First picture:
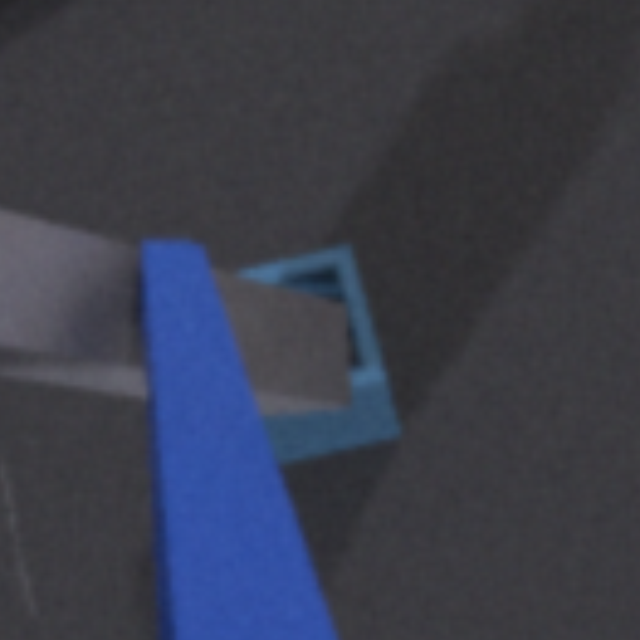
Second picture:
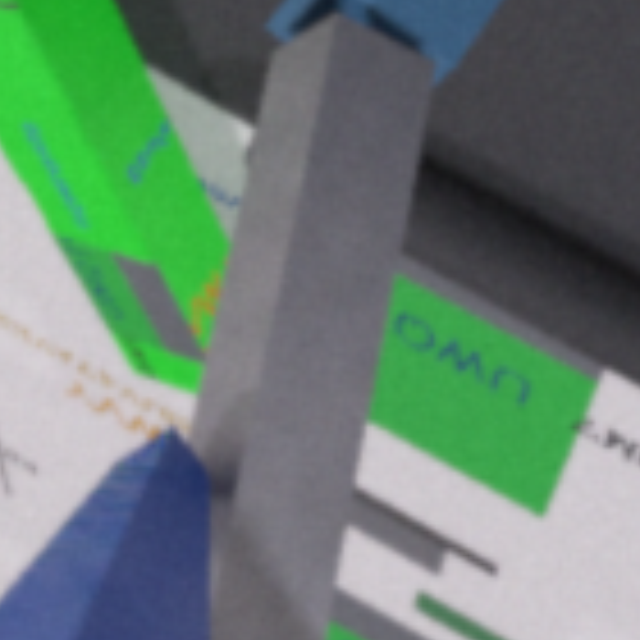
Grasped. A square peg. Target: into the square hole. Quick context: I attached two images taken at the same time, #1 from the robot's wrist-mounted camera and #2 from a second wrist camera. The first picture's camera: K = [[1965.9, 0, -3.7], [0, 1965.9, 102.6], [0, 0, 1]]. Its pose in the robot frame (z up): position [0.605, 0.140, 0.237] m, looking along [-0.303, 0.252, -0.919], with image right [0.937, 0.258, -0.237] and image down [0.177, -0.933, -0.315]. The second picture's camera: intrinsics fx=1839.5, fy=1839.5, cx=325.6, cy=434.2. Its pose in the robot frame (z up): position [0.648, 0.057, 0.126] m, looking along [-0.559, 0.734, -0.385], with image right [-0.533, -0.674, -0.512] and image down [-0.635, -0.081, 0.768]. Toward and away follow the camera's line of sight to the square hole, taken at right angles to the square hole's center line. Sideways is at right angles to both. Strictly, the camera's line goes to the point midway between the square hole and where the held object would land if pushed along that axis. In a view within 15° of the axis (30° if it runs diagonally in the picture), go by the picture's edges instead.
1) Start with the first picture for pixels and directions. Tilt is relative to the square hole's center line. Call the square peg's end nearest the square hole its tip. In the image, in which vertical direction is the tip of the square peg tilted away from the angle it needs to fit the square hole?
Up
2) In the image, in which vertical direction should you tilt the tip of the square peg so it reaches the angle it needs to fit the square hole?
Down
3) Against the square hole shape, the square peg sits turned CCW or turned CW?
CW
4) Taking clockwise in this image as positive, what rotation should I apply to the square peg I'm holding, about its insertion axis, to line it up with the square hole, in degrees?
-12°
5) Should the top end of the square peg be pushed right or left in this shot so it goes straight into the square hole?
Right.
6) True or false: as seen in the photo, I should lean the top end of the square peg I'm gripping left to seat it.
False
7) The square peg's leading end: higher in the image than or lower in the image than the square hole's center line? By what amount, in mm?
lower, 4 mm
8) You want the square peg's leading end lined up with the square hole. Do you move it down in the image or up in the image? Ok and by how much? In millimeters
up, 4 mm
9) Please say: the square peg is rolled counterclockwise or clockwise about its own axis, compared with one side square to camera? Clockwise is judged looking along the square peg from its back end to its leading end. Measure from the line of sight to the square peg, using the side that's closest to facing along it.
counterclockwise
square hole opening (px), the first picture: x=297, y=328
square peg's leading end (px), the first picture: x=302, y=360
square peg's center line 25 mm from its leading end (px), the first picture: x=177, y=333
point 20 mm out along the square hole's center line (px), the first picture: x=276, y=283
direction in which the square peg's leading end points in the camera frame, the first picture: [0.58, 0.20, 0.79]
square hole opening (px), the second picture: x=357, y=45
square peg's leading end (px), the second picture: x=354, y=57
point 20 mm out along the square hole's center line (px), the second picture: x=237, y=207
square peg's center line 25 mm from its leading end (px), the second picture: x=298, y=326
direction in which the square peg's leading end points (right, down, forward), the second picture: [0.19, -0.94, 0.29]
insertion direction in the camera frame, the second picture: [0.51, -0.77, 0.38]
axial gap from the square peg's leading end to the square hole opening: 4 mm
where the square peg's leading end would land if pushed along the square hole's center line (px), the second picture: x=376, y=26
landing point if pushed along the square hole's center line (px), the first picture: x=306, y=367
